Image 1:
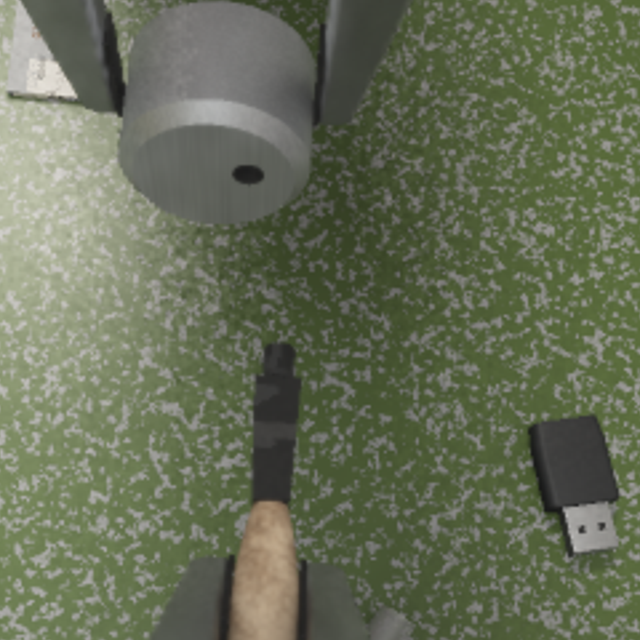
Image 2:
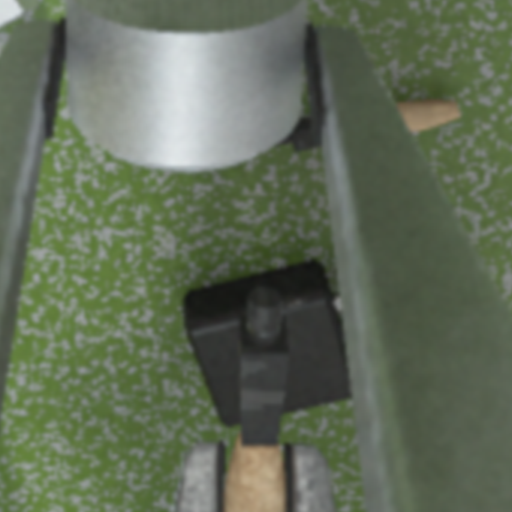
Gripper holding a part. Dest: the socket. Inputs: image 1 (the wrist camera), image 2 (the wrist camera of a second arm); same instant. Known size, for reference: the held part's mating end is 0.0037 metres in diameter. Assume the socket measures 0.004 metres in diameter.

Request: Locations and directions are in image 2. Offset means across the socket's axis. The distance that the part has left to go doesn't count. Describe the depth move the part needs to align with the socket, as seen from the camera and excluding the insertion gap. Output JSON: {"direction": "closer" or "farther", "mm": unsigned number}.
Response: {"direction": "closer", "mm": 1.1}
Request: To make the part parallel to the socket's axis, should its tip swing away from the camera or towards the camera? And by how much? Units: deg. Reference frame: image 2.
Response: 0°
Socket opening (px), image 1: (248,174)
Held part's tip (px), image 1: (279,349)
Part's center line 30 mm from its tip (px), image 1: (265,597)
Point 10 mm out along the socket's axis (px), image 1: (243,245)
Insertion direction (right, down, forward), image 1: [0.06, -0.95, 0.32]
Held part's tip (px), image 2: (265,297)
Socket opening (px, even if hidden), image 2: (225,121)
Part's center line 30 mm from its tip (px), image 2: (254,494)
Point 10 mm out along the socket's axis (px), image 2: (222,202)
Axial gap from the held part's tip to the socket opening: 23.2 mm
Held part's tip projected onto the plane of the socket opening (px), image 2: (275,118)
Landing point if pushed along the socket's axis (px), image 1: (289,181)
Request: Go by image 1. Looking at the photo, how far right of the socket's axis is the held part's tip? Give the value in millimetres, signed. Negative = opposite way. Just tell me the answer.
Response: 5.2
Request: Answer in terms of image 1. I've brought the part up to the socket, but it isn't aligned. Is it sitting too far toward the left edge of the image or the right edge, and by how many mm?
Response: The right edge, 5.2 mm
